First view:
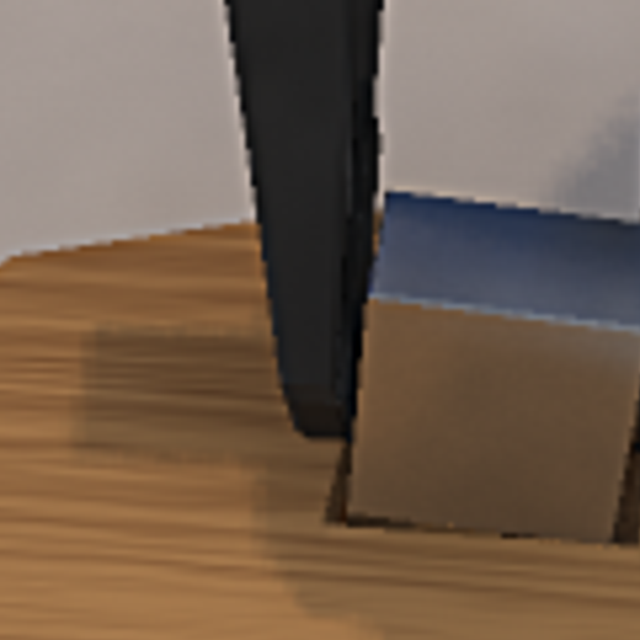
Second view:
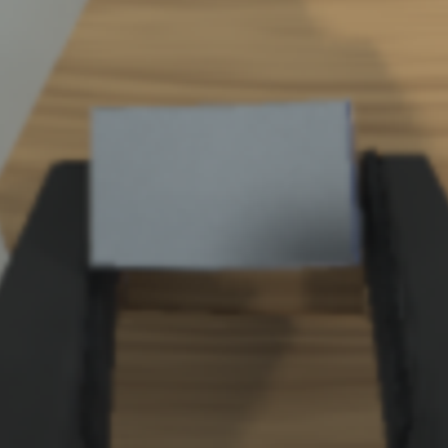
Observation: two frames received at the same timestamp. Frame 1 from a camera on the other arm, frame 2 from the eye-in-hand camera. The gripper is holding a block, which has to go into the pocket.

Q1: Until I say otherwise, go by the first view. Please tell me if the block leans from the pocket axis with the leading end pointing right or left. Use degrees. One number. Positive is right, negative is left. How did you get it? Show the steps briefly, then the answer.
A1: Leading end at (483, 476)
20 mm back along its center line: (509, 301)
If it were straight, that would be at (482, 287)
The difference has a component of 26.0 px right
At about 11.74 px/mm, that's 26.0 / 11.74 = 2.2 mm
Its rear end leans asin(2.2 / 20) = 6° that way, so its leading end points left
=> -6

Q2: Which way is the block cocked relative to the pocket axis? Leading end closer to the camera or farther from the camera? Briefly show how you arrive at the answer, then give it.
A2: Leading end at (483, 476)
20 mm back along its center line: (509, 301)
If it were straight, that would be at (482, 287)
The difference has a component of 11.6 px closer to the camera
At about 6.32 px/mm, that's 11.6 / 6.32 = 1.8 mm
Its rear end leans asin(1.8 / 20) = 5° that way, so its leading end points farther from the camera
=> Farther

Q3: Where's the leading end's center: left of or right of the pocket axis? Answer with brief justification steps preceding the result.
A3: Leading end at (483, 476), pocket at (492, 468)
Gap along the axis ≈ 2.1 mm
Pushed straight in, it lands at (484, 494)
Its miss has a component of 8.4 px left
Scale that way ≈ 10.91 px/mm
Offset = 8.4 / 10.91 = 0.8 mm
=> Left

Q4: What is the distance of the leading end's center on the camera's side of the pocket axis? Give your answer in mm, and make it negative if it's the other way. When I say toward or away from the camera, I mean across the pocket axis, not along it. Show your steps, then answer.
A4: Leading end at (483, 476), pocket at (492, 468)
Gap along the axis ≈ 2.1 mm
Pushed straight in, it lands at (484, 494)
Its miss has a component of 26.0 px closer to the camera
Scale that way ≈ 6.51 px/mm
Offset = 26.0 / 6.51 = 4.0 mm
=> +4.0

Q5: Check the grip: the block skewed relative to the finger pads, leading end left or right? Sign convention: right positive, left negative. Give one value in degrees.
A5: -7

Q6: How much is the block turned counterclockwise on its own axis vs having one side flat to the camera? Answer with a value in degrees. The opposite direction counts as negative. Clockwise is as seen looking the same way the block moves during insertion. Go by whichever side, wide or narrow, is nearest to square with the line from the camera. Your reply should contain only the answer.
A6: +2
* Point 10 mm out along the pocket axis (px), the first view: (492, 378)
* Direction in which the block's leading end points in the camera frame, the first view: [-0.11, 0.71, 0.69]
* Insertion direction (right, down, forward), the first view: [0.01, 0.78, 0.63]
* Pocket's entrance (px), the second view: (247, 237)
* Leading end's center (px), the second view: (250, 202)
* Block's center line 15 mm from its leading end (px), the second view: (233, 193)
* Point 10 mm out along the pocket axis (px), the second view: (247, 242)
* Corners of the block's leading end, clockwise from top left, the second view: (143, 138), (356, 130), (363, 265), (144, 270)
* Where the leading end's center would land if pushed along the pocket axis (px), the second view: (250, 202)

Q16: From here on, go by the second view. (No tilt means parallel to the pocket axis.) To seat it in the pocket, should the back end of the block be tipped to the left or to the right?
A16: right

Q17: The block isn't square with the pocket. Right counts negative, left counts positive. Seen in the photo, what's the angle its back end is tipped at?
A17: 7°

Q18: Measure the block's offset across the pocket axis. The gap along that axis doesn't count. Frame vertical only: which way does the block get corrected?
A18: Toward the bottom

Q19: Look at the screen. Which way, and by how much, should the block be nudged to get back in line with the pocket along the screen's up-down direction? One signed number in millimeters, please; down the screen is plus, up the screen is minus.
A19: +4.0 mm
